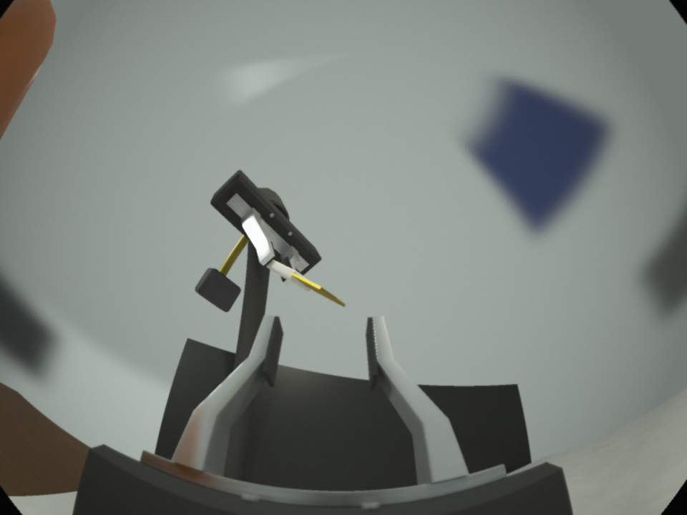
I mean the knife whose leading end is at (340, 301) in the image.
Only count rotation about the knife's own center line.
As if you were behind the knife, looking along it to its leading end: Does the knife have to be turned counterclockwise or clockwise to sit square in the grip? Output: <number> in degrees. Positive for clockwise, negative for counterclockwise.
-4
